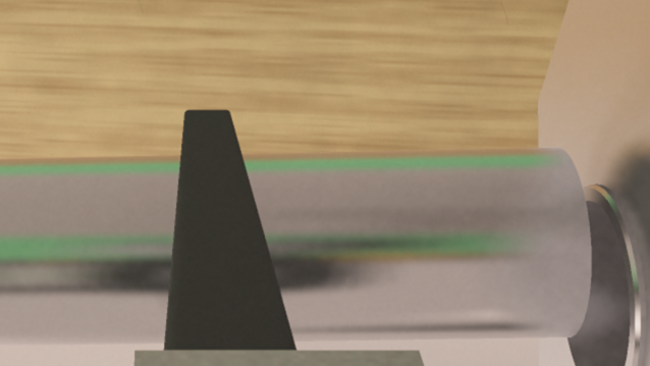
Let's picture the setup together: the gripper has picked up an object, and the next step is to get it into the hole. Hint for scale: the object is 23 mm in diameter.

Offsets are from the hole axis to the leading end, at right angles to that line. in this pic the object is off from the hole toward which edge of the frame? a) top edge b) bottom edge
a

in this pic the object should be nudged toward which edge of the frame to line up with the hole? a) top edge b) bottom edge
b
